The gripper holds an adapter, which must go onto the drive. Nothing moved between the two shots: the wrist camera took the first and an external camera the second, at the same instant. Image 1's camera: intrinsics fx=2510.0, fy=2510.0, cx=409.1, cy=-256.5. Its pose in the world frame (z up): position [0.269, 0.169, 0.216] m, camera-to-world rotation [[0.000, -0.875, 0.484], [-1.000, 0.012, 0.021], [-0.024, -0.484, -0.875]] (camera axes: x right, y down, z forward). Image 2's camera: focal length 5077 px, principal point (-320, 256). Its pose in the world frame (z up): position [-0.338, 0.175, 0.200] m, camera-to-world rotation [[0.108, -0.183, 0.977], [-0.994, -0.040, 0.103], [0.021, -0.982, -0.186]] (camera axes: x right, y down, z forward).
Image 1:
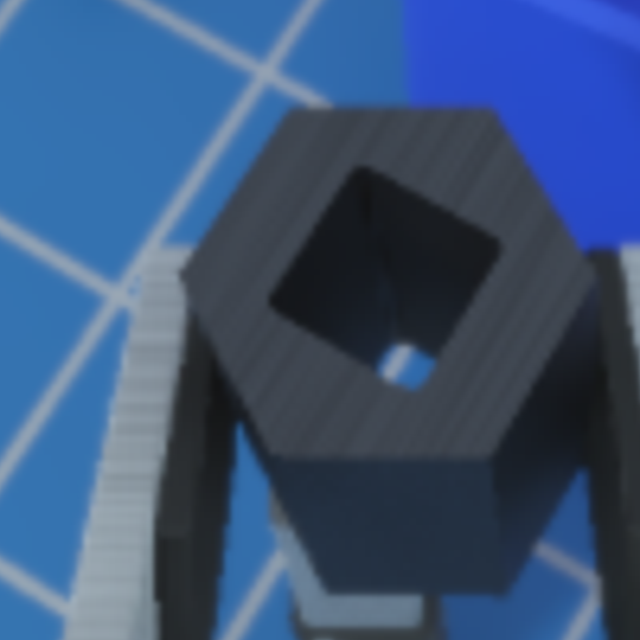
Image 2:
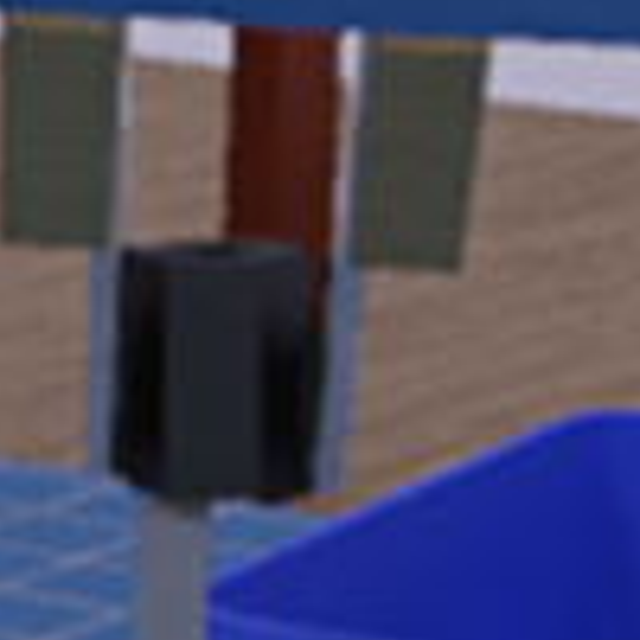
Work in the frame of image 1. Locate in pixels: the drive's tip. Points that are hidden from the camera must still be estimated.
(341, 455)
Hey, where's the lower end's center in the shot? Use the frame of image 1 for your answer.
(420, 439)
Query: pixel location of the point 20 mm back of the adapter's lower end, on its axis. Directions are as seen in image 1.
(400, 341)
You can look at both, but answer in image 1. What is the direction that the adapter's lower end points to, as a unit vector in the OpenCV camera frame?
[0.06, 0.53, 0.85]
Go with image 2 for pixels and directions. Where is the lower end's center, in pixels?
(215, 489)
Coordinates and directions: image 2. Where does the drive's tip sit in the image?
(173, 508)
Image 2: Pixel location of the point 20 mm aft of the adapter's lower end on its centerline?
(215, 337)
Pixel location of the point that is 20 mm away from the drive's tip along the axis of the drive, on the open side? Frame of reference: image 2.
(179, 357)
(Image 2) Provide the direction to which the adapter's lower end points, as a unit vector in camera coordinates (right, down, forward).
[0.01, 0.99, 0.13]
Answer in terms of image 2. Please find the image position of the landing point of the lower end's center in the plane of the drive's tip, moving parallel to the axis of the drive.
(214, 509)
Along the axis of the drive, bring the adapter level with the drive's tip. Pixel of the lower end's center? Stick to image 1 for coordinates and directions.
(421, 449)
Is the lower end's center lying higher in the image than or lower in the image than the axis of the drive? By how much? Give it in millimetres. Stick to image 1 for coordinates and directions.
0 mm
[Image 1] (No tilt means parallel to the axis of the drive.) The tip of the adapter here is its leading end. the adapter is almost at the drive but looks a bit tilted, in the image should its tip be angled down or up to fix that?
its tip should be angled up.
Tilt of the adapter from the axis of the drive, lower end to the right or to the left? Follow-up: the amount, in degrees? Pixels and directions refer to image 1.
2 deg right
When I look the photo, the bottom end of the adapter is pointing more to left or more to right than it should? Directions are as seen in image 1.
right
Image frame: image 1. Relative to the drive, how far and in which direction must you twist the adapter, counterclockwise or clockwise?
Twist it 31° counterclockwise.
